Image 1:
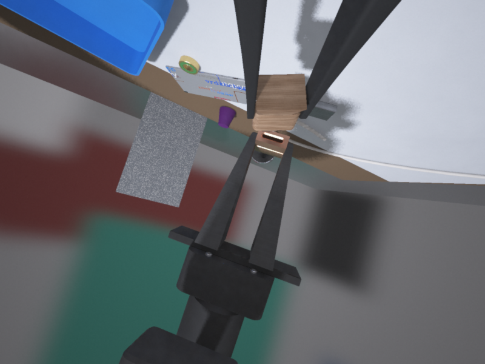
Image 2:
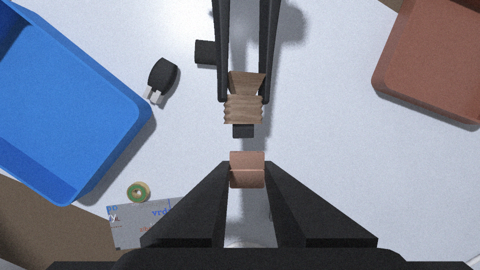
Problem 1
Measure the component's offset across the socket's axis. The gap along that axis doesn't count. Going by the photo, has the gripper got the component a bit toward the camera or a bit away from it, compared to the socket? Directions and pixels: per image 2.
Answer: A bit away from the camera, 1 mm.

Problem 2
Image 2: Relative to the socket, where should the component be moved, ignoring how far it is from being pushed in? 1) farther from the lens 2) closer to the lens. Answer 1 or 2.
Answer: 2

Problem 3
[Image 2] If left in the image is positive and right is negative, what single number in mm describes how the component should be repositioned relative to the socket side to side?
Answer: -2 mm

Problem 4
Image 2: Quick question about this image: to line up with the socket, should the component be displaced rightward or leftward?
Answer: It should be displaced rightward.
